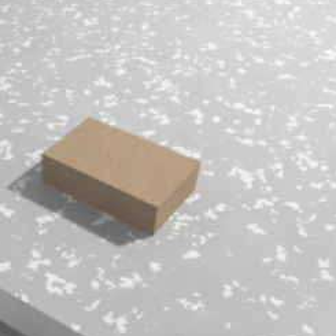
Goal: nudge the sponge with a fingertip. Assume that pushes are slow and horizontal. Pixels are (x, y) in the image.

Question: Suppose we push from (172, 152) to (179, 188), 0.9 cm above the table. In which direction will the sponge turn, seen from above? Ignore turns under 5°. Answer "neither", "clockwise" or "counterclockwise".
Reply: clockwise
